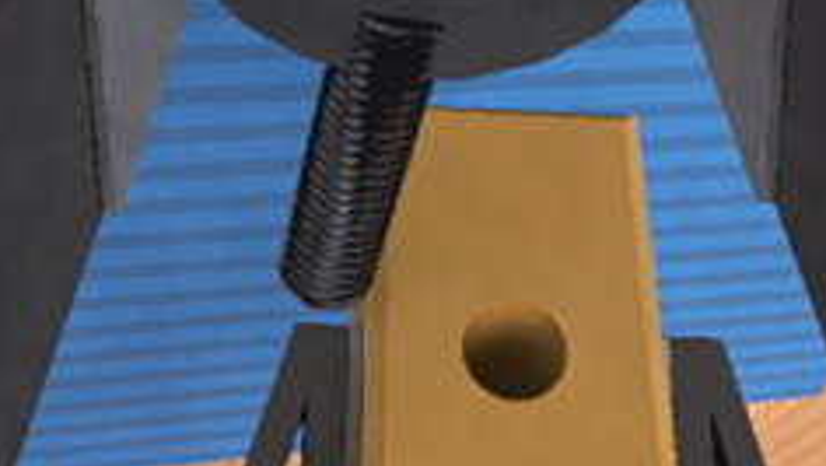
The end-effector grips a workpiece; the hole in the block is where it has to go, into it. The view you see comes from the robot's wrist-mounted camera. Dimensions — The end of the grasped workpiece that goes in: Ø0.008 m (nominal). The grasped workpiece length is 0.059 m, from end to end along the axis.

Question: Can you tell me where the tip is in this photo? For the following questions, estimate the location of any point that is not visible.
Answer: [325, 272]

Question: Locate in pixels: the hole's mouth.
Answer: [514, 349]

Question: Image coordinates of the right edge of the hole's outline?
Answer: [567, 361]

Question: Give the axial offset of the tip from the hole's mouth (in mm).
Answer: 3 mm

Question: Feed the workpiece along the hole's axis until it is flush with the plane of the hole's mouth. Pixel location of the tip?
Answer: [323, 290]

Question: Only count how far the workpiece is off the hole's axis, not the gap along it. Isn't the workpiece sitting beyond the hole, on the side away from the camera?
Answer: Yes

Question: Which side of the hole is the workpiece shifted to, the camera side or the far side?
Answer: The far side, 1 mm.

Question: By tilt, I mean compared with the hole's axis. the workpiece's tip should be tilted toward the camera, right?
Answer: no

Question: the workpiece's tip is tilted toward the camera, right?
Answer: yes

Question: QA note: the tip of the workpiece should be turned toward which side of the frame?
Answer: Right

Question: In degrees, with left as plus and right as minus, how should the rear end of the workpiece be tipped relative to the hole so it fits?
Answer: +4°

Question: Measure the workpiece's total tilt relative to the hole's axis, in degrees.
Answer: 12 deg
